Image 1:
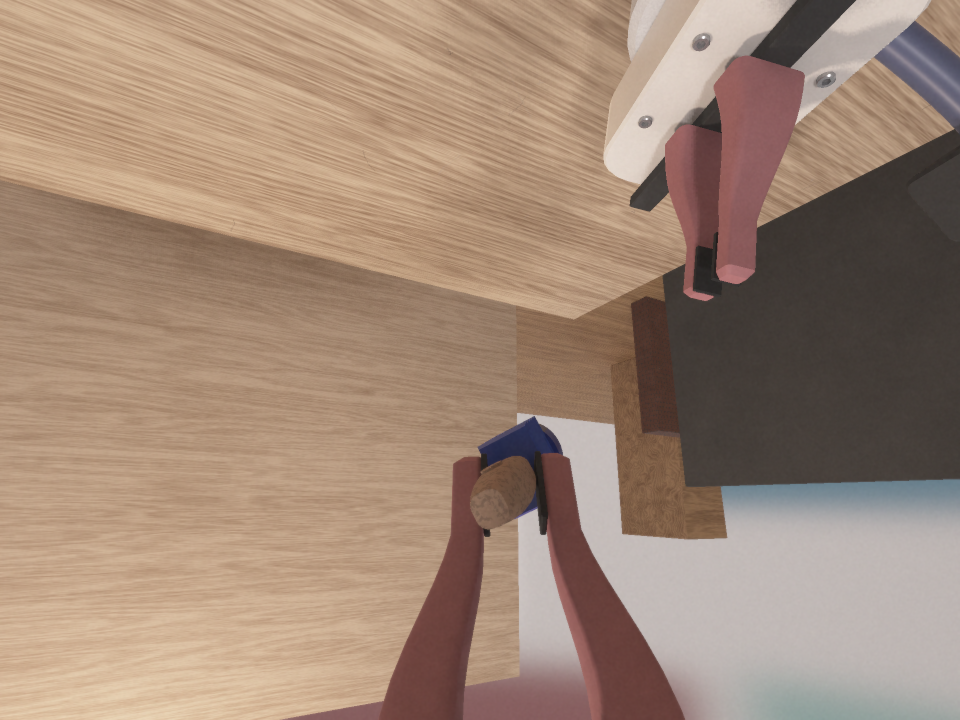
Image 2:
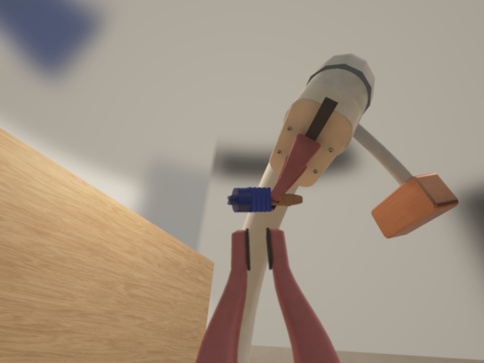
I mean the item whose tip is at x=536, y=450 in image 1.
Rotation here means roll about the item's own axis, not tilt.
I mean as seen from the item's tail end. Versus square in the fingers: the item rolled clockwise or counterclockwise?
counterclockwise
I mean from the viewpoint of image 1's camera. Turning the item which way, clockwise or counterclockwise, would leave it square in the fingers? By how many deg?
clockwise, 25.6 deg
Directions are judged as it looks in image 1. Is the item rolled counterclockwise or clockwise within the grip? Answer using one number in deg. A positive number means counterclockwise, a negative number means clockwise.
+25.6
